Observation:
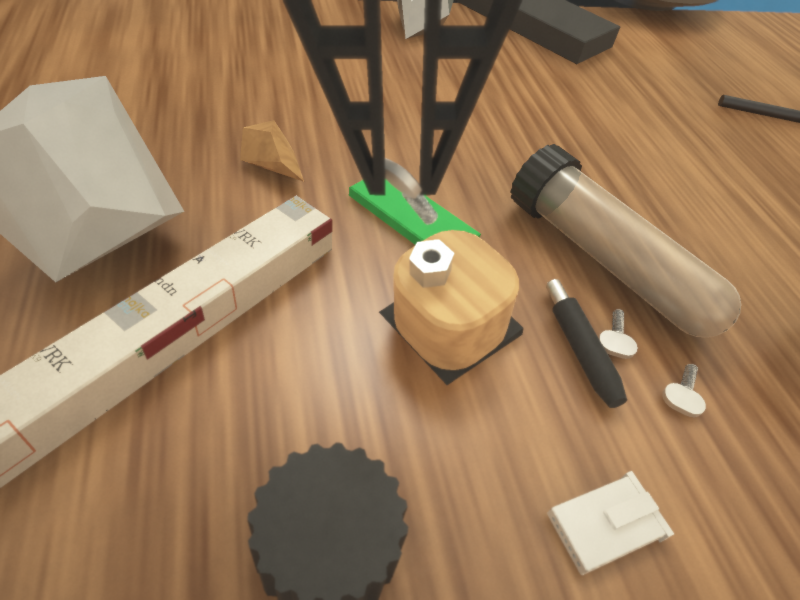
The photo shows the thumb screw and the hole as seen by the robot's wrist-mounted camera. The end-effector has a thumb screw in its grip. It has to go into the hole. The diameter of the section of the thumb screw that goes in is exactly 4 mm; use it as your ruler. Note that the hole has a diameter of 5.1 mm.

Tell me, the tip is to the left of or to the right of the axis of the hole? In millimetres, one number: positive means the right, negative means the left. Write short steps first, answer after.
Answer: Tip at (431, 218), hole at (431, 255)
Gap along the axis ≈ 25.2 mm
Pushed straight in, it lands at (427, 279)
Its miss has a component of 2.7 px to the left
Scale that way ≈ 3.47 px/mm
Offset = 2.7 / 3.47 = 0.8 mm
=> -0.8
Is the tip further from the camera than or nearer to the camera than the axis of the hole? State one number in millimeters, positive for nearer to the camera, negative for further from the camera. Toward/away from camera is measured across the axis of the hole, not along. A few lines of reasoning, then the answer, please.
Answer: Tip at (431, 218), hole at (431, 255)
Gap along the axis ≈ 25.2 mm
Pushed straight in, it lands at (427, 279)
Its miss has a component of 24.3 px nearer to the camera
Scale that way ≈ 2.73 px/mm
Offset = 24.3 / 2.73 = 8.9 mm
=> 8.9
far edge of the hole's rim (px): (432, 249)
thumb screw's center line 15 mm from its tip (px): (399, 178)
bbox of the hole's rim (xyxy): [422, 249, 440, 262]
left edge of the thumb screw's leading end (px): (424, 221)
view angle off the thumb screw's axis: 51°
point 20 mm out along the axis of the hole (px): (434, 207)
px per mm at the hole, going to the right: 3.4
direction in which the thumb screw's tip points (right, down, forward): [0.52, 0.51, 0.69]
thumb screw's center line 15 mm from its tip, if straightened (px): (433, 172)
